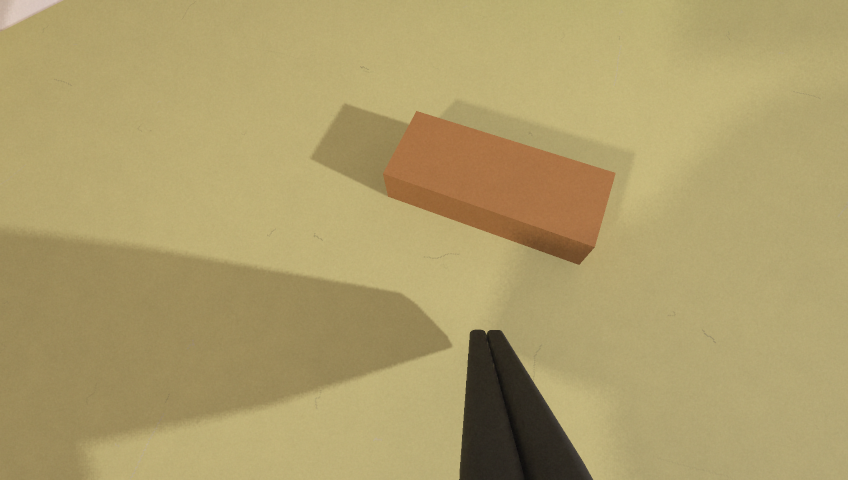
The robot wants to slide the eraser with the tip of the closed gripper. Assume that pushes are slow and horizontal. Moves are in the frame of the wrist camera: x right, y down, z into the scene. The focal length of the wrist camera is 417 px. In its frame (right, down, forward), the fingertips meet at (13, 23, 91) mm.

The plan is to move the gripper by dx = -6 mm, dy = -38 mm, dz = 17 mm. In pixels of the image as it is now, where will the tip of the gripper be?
(450, 181)

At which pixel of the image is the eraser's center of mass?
(495, 185)

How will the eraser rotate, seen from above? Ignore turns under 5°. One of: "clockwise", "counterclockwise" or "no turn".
clockwise

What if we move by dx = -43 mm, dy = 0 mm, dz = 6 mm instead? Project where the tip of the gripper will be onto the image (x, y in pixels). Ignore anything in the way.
(297, 338)
